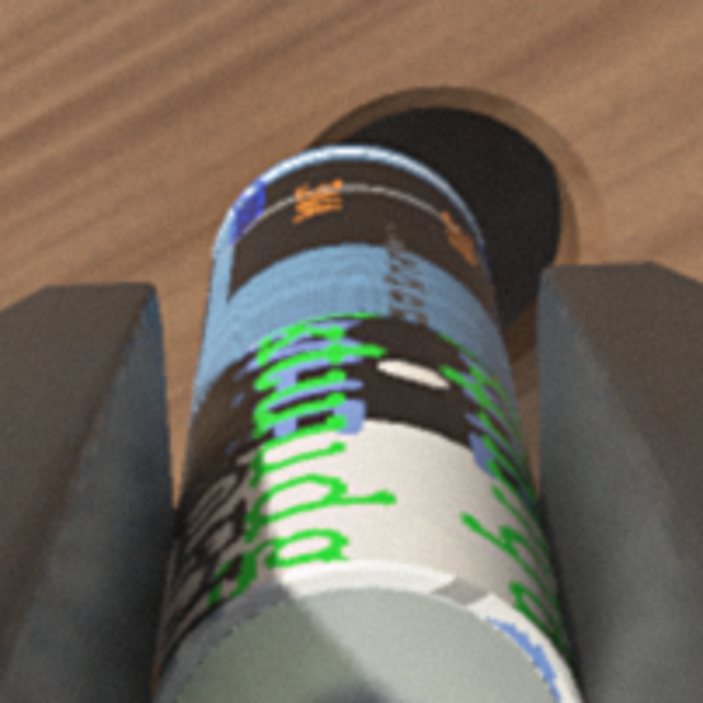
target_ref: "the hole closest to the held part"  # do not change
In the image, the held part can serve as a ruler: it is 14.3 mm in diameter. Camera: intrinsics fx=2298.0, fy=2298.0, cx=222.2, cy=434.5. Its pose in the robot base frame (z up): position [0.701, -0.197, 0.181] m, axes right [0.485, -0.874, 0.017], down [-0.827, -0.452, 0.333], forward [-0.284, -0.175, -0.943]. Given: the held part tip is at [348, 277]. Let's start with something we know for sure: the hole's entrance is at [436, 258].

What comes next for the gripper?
Swing the held part's back end 4° to the right, pivoting on its tip. Shift the held part 4.8 mm to the right and 2.7 mm further from the camera. Then push it straight in.
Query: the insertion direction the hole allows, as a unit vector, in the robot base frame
[0.00, 0.00, -1.00]
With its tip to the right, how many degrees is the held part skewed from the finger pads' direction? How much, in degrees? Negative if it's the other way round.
0
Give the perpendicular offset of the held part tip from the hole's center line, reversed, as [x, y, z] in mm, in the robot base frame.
[1.7, -5.2, 0.0]
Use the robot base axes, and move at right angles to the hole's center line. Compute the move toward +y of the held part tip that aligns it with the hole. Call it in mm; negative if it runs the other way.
-5.2
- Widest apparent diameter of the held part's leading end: 275 px
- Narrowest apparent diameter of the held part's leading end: 260 px
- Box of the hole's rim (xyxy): [289, 112, 583, 397]
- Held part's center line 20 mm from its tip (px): [353, 419]
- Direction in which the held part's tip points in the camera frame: [0.04, -0.38, 0.93]
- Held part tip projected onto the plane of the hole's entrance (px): [338, 240]
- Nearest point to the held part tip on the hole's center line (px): [451, 295]
